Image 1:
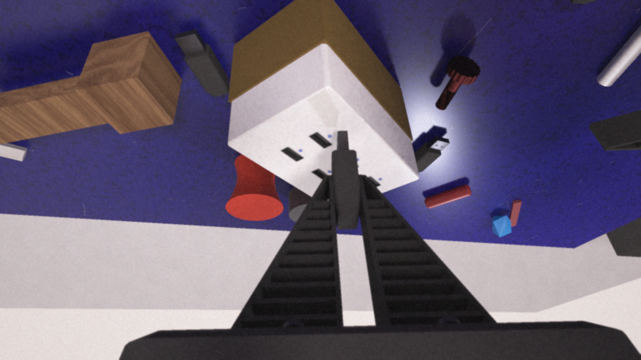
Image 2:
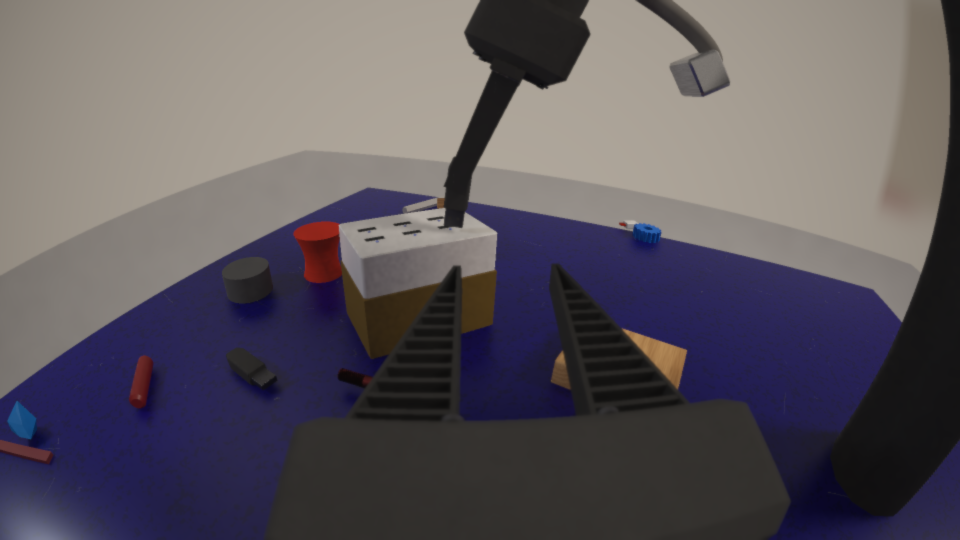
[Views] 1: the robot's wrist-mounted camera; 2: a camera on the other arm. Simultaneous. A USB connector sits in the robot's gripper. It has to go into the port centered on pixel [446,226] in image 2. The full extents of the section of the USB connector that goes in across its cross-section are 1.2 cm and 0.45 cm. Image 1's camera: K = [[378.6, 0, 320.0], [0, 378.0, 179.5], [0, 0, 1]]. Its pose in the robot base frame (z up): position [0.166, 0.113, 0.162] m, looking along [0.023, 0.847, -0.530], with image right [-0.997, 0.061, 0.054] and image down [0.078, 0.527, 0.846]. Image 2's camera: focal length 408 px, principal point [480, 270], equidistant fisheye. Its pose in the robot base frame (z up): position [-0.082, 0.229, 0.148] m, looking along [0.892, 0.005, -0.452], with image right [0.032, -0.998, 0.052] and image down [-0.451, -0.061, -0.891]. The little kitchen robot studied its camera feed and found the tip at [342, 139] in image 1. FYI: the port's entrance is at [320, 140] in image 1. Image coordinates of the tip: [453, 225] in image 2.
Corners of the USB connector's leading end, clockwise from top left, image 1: [337, 130], [347, 130], [346, 148], [336, 148]
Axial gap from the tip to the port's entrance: 5 mm

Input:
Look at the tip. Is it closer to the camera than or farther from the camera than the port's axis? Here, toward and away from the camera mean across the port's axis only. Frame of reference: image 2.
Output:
Closer

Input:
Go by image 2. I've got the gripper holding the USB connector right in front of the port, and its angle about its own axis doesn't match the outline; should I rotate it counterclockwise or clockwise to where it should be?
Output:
Rotate it 36° counterclockwise.

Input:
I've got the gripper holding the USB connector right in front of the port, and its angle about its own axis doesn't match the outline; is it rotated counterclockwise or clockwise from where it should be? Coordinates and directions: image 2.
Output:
It's rotated 36° clockwise from where it should be.
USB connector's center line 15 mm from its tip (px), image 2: [456, 203]
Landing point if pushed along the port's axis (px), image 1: [341, 131]

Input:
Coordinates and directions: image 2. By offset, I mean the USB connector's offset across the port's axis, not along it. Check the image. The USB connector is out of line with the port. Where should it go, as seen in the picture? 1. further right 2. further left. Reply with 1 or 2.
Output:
2

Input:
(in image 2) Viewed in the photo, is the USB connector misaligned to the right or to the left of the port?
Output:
Right
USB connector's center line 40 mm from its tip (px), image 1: [347, 214]
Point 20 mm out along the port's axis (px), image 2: [447, 197]
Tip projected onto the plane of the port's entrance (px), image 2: [453, 232]
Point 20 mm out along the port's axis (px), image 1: [323, 176]

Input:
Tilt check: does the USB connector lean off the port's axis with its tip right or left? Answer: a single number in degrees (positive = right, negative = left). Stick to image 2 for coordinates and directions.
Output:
-5

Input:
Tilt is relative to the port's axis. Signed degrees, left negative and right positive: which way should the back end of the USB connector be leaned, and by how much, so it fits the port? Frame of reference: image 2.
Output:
-5°

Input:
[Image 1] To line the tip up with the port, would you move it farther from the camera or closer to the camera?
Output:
Farther

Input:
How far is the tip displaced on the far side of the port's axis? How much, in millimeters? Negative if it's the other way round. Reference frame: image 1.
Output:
-5
